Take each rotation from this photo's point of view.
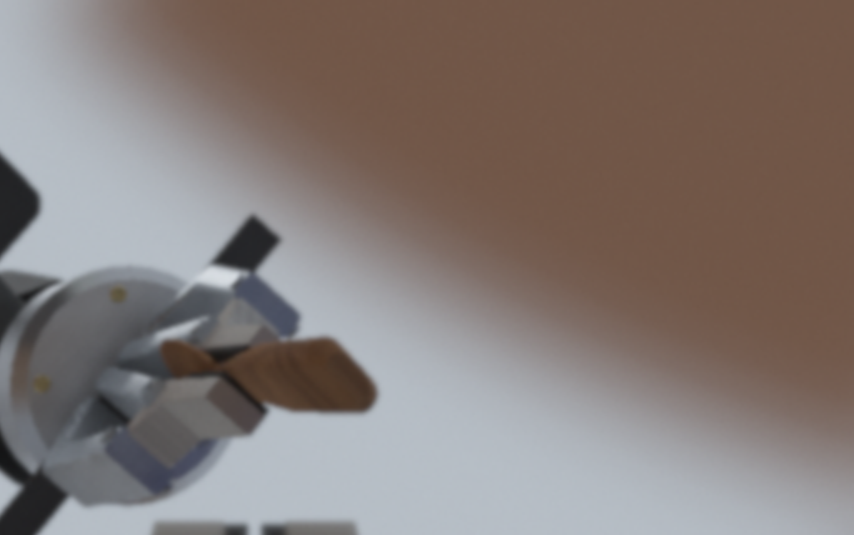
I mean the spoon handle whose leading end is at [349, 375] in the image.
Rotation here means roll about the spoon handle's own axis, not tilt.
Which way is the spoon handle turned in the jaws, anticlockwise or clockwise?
Clockwise
